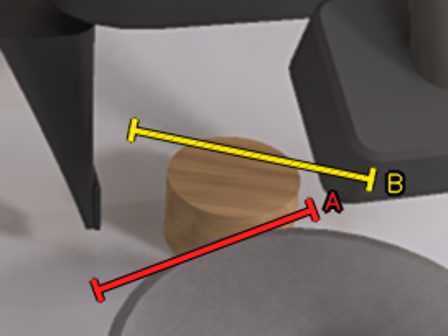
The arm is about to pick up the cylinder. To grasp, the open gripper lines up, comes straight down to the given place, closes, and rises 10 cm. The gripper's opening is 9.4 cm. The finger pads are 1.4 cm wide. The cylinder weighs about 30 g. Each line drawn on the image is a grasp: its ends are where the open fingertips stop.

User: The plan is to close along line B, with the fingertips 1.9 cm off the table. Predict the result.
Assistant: It slips out as the fingers close.
